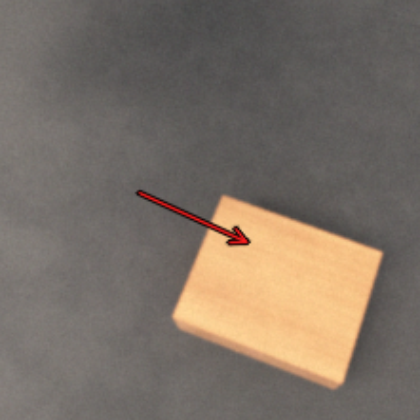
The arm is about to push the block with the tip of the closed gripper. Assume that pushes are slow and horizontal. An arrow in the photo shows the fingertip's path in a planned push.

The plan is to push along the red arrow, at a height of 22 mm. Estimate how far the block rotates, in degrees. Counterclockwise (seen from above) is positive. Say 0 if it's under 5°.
-9
